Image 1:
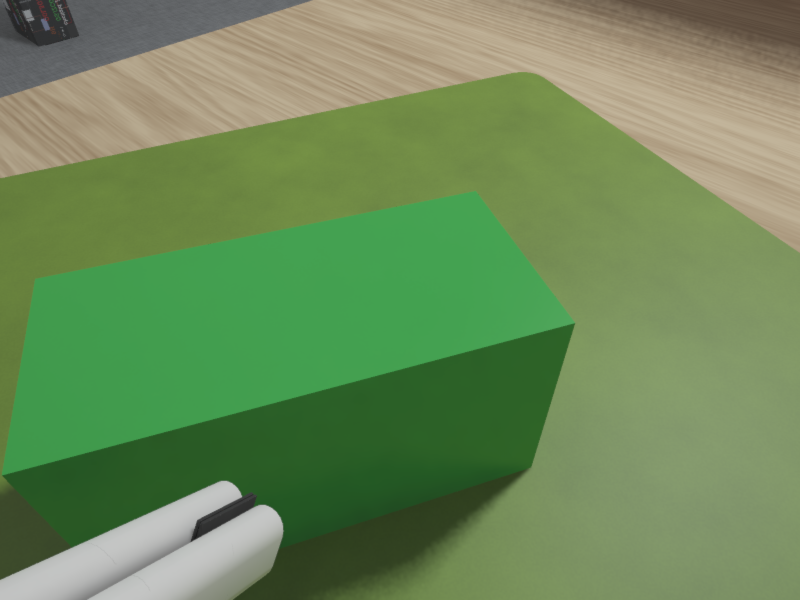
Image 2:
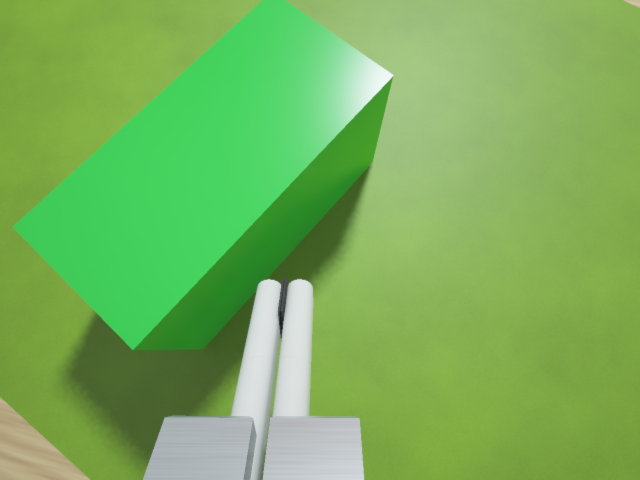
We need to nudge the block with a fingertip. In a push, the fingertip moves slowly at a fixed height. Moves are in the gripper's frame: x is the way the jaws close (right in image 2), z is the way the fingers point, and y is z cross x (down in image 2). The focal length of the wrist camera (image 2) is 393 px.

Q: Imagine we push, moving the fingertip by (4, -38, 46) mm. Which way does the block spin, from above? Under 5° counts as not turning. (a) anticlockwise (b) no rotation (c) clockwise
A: a

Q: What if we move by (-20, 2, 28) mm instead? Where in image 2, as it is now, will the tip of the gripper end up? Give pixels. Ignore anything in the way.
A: (240, 247)

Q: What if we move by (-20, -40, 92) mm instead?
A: (252, 89)

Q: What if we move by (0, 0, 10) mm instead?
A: (288, 273)

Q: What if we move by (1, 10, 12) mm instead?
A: (294, 289)

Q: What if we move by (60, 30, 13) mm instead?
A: (445, 326)

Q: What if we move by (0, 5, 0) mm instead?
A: (287, 305)

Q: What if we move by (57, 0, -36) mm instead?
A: (505, 393)
